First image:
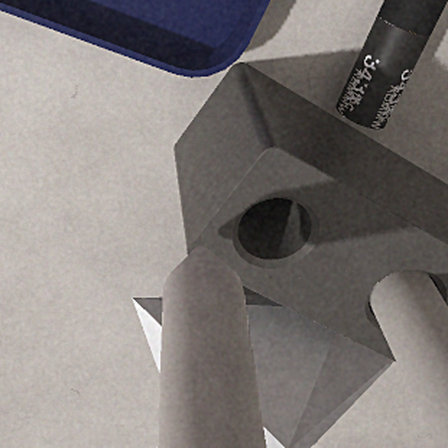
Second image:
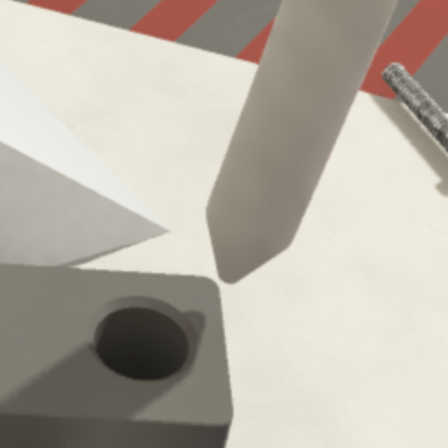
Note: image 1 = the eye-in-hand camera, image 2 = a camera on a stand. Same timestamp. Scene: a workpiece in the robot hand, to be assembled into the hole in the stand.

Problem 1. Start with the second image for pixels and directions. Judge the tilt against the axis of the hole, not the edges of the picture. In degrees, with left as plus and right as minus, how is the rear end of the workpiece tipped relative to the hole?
-7°
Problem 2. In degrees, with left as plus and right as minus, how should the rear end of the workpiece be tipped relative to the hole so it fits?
+7°
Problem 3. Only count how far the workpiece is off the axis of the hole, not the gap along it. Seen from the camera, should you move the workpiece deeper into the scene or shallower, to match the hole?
Shallower
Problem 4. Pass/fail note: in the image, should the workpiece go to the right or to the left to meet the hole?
To the left
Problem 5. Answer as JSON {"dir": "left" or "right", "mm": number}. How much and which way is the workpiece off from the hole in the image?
{"dir": "right", "mm": 16}
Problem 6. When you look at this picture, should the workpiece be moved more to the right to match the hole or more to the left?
left
